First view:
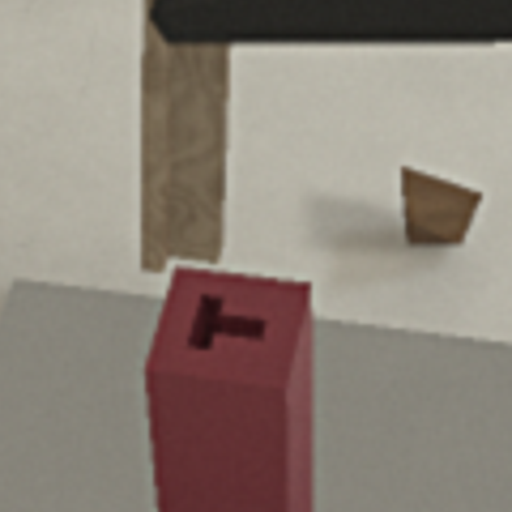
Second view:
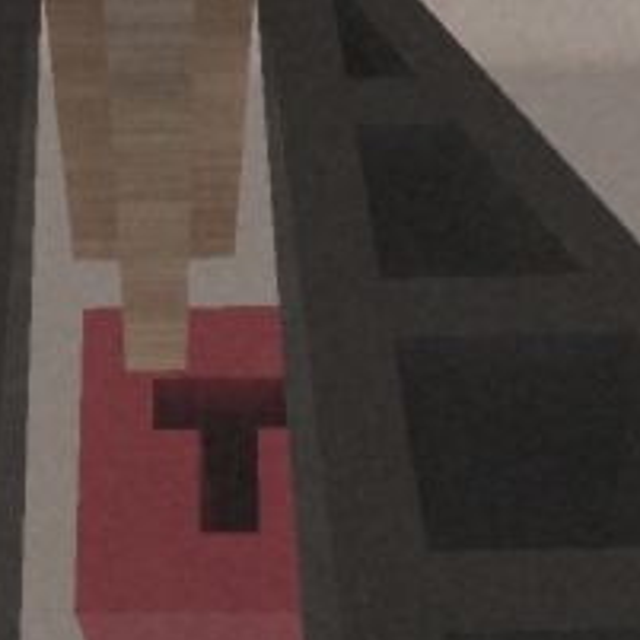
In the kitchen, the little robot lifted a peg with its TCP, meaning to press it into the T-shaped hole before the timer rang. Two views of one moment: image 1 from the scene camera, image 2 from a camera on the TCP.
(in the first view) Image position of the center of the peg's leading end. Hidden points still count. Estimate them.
[184, 252]
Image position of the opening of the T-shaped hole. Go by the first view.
[229, 325]
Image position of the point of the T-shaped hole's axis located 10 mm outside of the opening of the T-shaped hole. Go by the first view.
[227, 281]
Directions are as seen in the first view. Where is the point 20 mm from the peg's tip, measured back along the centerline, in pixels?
[186, 150]
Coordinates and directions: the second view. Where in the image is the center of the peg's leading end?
[154, 291]
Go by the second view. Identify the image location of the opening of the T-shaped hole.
[228, 453]
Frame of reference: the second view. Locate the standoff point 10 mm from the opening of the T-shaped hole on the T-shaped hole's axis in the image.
[222, 412]
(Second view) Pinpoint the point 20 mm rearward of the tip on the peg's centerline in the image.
[152, 192]
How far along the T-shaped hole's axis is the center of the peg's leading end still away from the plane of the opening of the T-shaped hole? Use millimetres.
19.7 mm
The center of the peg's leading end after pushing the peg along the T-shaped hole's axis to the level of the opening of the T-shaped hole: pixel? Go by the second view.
[172, 383]
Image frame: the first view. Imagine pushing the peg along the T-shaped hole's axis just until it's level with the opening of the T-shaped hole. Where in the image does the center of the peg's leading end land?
[190, 340]
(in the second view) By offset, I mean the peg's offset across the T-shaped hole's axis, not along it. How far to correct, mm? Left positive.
-3.2 mm
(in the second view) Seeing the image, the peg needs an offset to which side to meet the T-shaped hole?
The right
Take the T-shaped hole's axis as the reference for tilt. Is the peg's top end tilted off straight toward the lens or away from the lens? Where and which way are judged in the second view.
Toward the lens, 4 degrees.
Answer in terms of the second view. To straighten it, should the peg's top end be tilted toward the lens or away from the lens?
Away from the lens, 4 degrees.
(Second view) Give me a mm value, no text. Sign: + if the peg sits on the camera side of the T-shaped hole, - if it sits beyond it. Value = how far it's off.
-5.9
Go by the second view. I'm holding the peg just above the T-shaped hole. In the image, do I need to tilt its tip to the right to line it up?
Yes
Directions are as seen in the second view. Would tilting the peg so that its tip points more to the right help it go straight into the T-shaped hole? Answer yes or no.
yes
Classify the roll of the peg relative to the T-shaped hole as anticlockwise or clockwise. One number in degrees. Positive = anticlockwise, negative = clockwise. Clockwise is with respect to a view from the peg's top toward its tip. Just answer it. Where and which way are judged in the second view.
+2
